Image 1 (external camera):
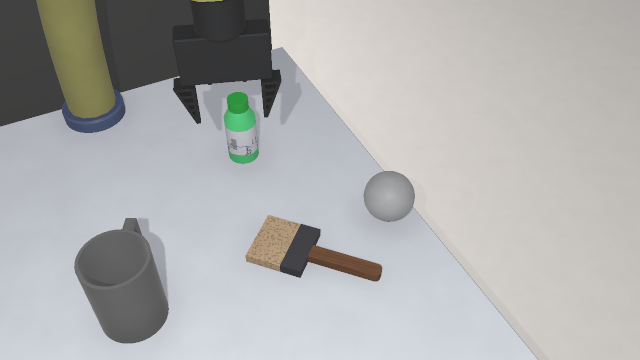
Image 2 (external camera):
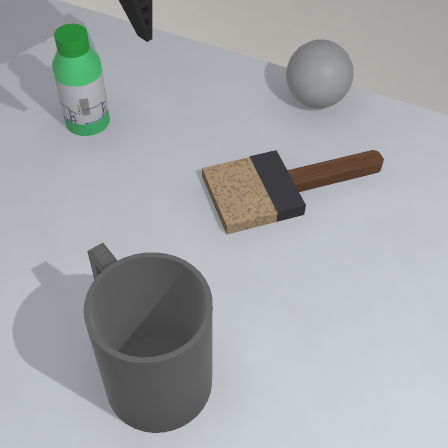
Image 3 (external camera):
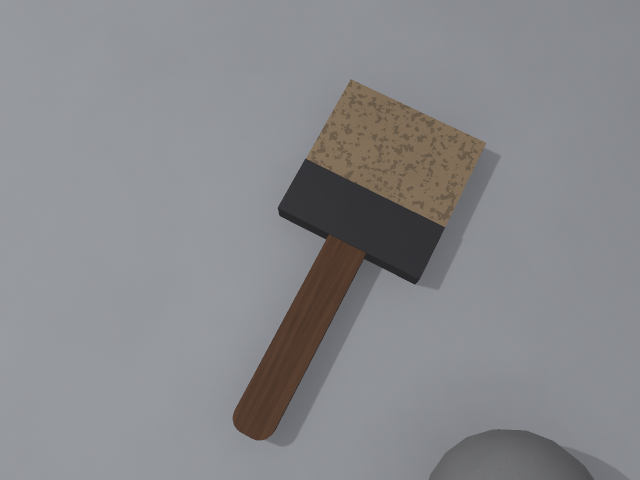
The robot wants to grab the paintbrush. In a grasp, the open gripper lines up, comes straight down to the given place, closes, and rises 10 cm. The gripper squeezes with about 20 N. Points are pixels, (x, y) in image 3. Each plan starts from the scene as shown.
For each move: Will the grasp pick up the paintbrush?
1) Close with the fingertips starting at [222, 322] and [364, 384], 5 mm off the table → Yes.
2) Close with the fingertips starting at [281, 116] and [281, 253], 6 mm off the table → No.
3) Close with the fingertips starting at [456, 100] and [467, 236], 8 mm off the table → No.
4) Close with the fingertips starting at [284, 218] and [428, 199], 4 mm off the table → No.
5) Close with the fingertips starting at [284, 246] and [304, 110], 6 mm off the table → No.
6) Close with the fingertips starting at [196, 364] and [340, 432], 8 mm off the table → Yes.
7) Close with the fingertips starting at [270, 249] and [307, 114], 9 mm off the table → No.
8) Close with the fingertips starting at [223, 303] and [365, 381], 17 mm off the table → No.
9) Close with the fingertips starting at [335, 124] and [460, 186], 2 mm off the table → No.
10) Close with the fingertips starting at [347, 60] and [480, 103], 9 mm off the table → No.
